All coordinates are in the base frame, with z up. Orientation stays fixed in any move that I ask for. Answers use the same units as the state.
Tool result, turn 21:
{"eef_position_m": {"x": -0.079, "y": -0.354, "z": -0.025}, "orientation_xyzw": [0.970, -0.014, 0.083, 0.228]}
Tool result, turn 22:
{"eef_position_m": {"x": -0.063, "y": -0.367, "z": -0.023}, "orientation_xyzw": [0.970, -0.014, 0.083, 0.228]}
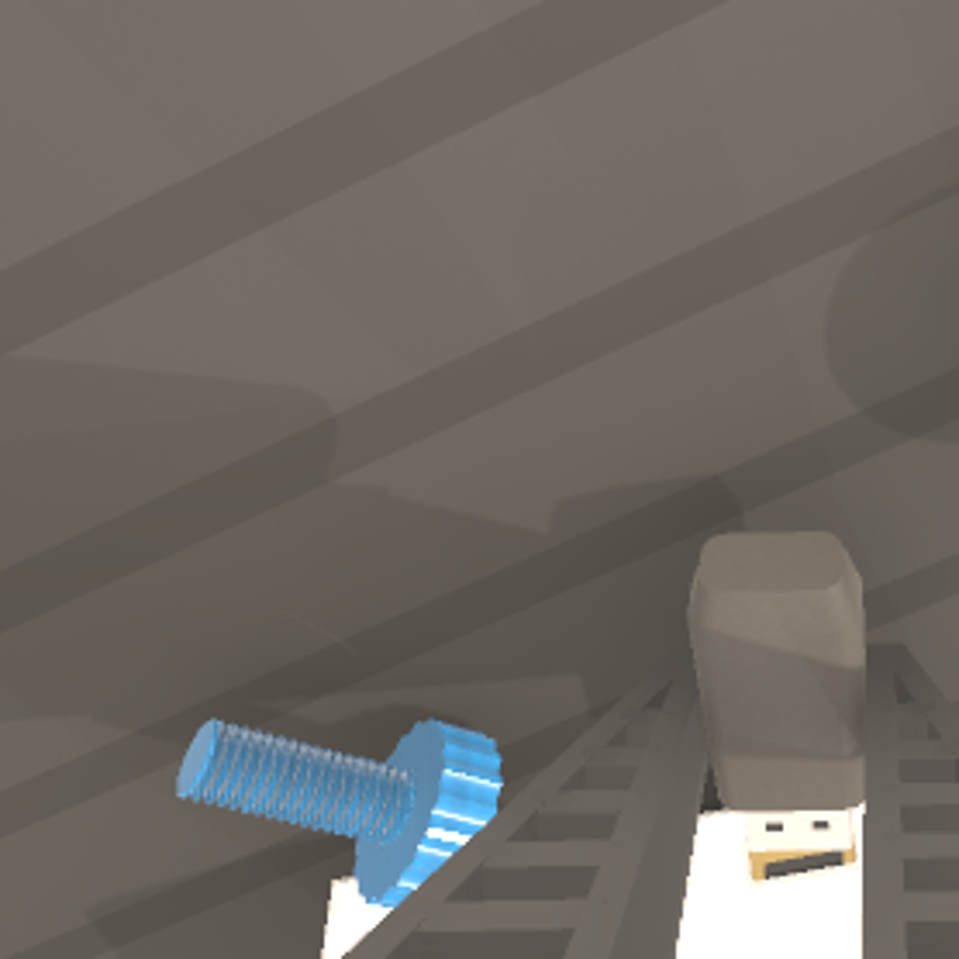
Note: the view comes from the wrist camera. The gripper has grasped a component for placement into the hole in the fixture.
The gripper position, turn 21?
{"x": -0.079, "y": -0.354, "z": -0.025}
